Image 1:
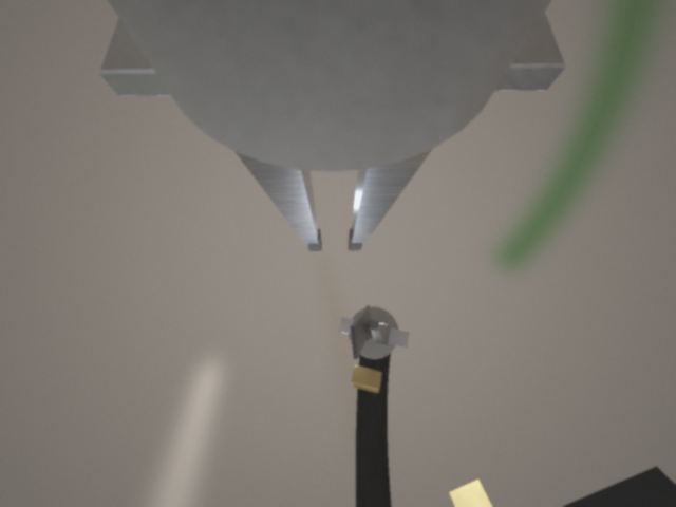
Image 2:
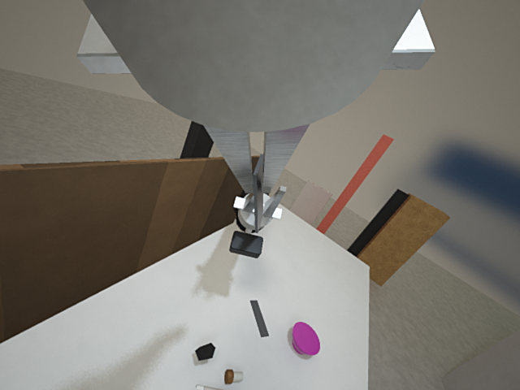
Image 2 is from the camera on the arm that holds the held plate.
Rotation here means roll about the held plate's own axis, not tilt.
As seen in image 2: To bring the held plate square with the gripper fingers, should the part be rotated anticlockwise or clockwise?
anticlockwise
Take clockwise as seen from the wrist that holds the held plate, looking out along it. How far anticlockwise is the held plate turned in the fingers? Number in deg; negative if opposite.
-16
